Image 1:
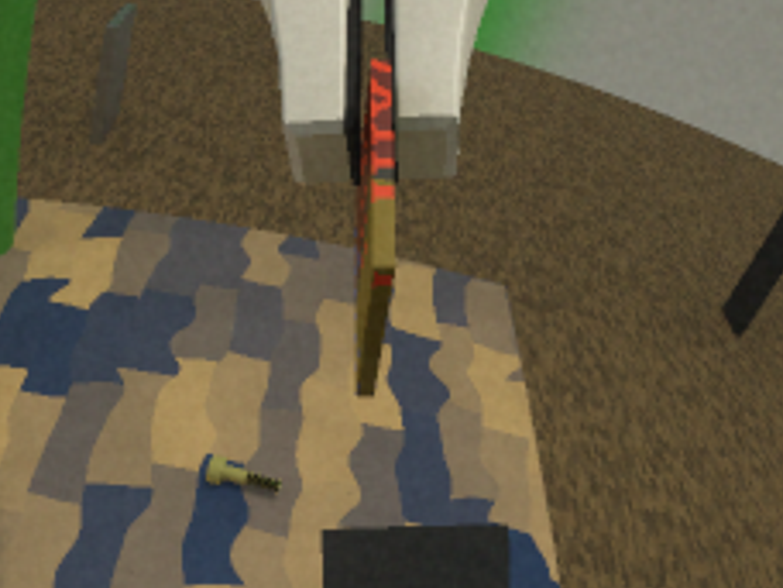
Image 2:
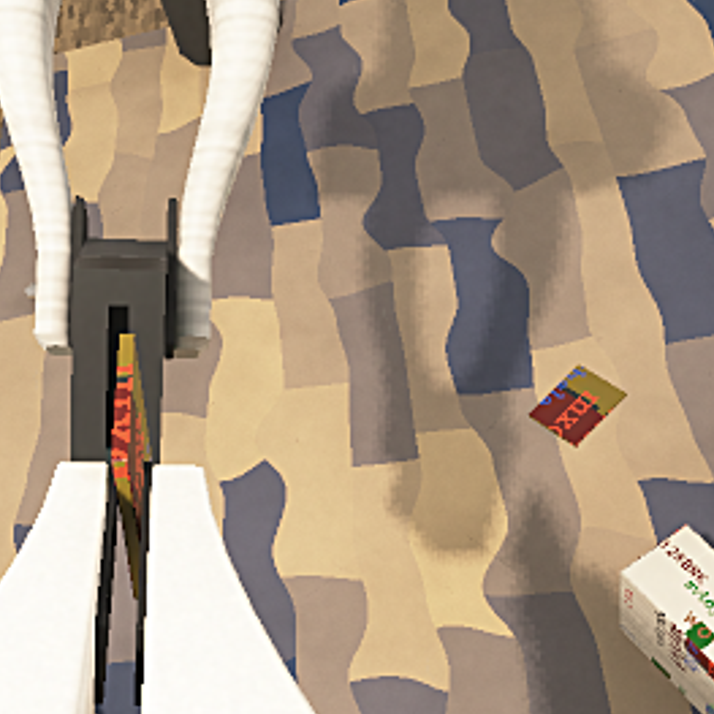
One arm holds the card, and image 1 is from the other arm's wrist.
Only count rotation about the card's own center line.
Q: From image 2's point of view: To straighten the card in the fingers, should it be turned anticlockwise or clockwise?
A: Clockwise
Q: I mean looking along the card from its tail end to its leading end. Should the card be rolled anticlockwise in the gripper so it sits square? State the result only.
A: No
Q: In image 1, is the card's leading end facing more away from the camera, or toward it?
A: Toward
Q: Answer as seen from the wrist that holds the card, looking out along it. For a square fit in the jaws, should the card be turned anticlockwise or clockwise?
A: Clockwise
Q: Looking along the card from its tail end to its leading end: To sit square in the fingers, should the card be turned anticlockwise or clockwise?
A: Clockwise
